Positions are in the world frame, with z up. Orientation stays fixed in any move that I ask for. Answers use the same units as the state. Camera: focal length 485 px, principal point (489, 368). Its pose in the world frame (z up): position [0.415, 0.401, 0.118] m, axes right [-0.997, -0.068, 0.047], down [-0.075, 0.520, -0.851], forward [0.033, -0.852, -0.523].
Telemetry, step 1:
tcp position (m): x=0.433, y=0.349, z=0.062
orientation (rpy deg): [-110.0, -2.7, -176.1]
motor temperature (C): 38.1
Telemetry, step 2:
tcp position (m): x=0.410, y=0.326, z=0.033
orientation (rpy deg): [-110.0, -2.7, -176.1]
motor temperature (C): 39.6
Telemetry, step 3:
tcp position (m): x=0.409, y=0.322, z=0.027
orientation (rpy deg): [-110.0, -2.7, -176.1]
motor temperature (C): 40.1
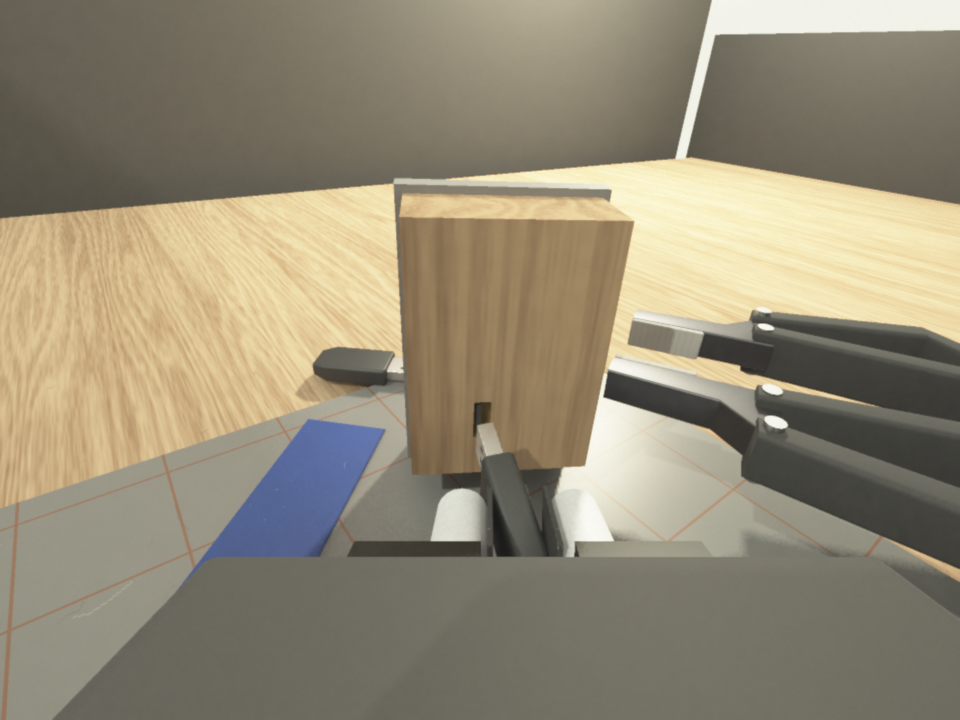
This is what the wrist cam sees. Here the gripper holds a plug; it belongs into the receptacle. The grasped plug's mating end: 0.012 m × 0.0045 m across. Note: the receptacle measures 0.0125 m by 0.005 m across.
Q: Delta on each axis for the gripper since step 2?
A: x=-0.001, y=-0.004, z=-0.006

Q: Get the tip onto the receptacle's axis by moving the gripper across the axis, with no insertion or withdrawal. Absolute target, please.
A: x=0.409, y=0.322, z=0.027
